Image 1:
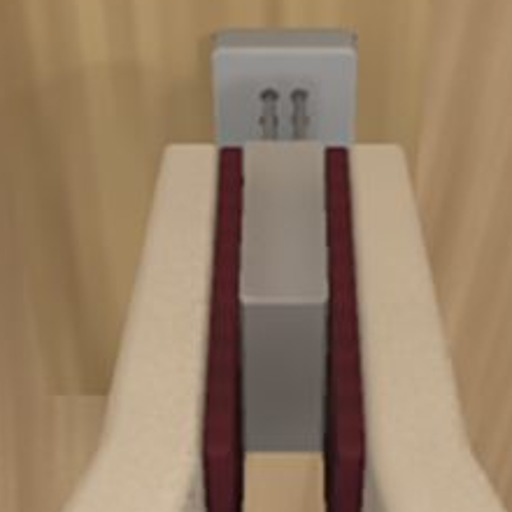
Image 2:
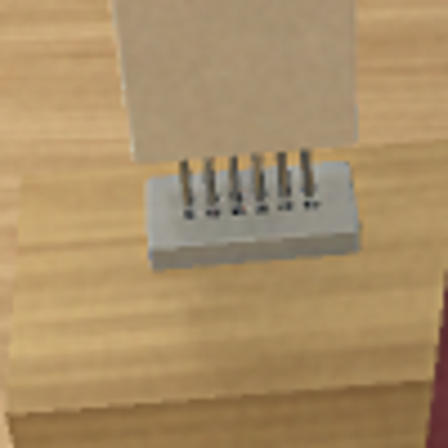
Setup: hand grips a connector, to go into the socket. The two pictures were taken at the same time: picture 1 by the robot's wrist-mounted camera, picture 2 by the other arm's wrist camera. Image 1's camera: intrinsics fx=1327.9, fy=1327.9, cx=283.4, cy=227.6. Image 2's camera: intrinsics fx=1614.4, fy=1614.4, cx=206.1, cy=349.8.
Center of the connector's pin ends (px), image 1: (284, 163)
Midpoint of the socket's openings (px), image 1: (284, 157)
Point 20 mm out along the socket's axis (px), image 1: (284, 315)
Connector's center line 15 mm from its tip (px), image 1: (284, 280)
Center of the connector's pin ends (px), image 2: (247, 192)
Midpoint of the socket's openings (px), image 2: (250, 201)
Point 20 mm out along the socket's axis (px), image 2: (238, 40)
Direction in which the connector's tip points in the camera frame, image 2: [0.08, 0.72, 0.69]
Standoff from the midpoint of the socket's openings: 1.2 mm
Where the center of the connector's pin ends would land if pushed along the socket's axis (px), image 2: (248, 201)
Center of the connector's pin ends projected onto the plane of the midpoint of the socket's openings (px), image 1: (284, 155)

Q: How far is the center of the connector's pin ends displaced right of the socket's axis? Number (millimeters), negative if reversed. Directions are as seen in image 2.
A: -0.2

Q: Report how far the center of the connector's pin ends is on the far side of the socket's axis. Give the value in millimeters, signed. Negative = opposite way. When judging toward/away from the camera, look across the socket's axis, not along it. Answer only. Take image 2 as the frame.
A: 0.0
